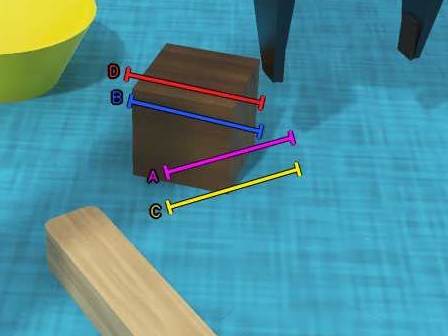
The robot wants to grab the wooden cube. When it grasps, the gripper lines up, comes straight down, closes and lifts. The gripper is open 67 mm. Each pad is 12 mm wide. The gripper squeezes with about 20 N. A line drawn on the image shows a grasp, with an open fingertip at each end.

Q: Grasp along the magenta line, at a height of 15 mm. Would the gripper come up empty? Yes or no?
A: Yes
